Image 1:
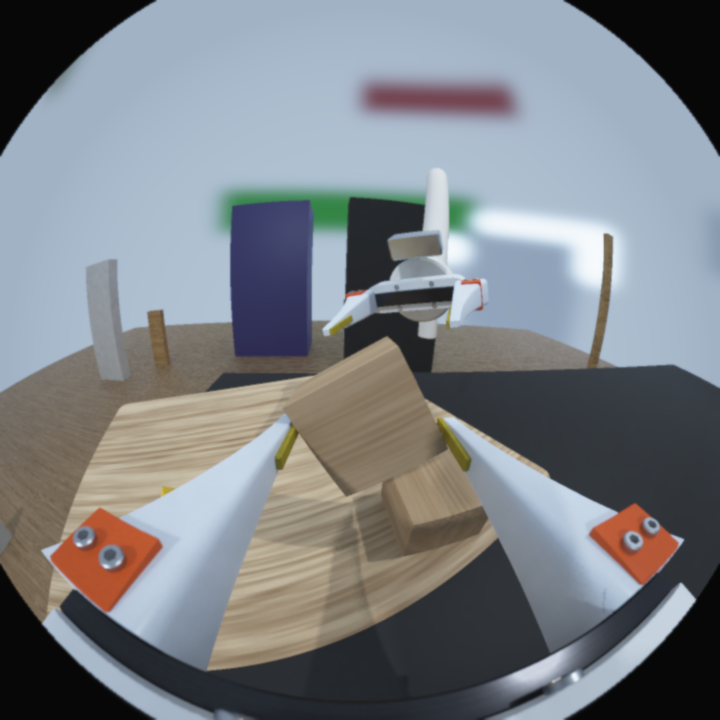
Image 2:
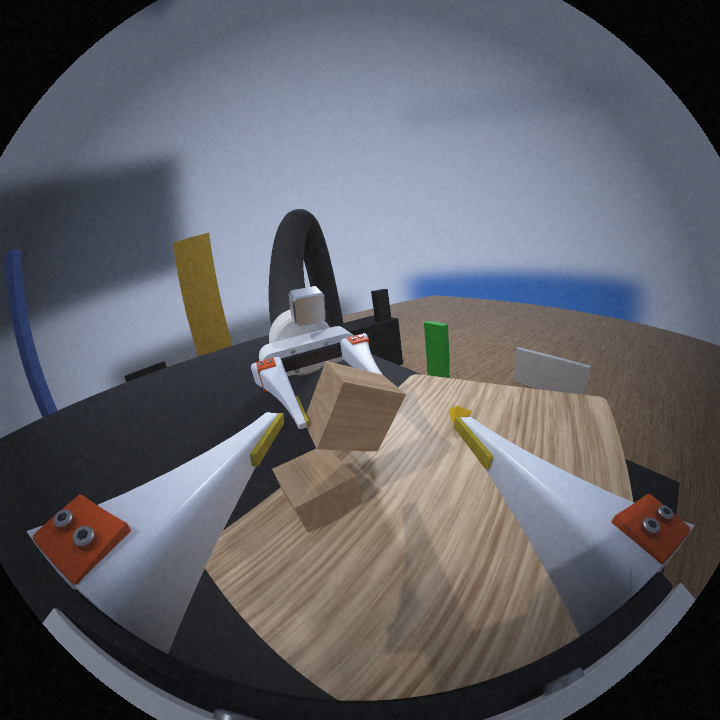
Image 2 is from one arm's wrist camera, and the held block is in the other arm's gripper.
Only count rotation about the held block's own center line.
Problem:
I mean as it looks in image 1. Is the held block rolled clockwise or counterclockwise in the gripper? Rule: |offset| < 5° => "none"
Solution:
counterclockwise
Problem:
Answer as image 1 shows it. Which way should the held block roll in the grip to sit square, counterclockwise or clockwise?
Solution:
clockwise
